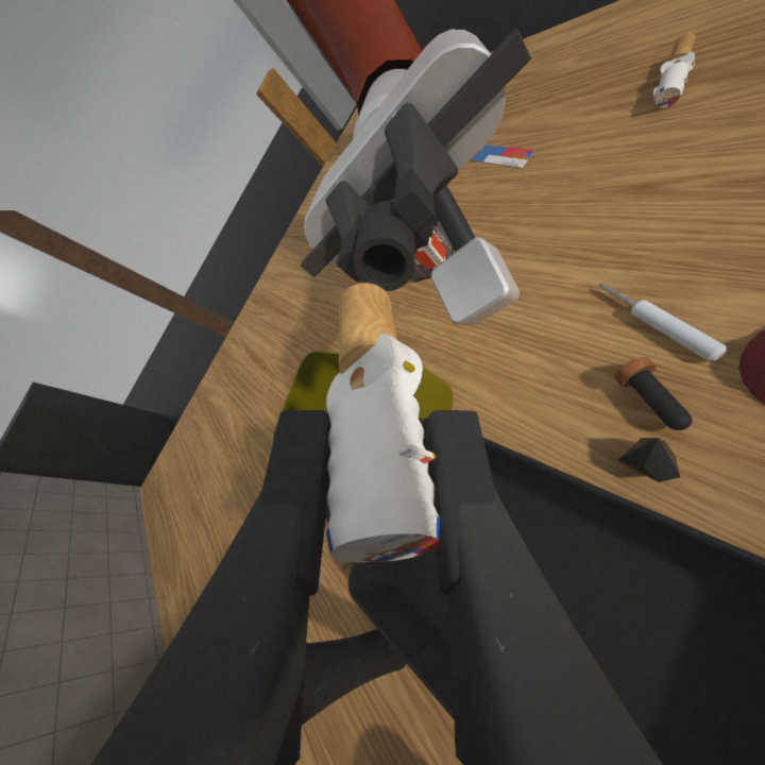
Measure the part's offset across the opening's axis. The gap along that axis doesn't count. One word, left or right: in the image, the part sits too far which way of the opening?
left
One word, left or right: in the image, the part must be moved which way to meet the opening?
right
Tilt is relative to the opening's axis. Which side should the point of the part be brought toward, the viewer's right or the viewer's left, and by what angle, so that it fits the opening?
The viewer's right, 8.6°
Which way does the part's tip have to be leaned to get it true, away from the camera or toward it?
Toward
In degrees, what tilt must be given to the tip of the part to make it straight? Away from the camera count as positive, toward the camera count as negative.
-2.1°
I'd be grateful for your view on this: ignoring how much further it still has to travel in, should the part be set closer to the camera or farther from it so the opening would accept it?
farther
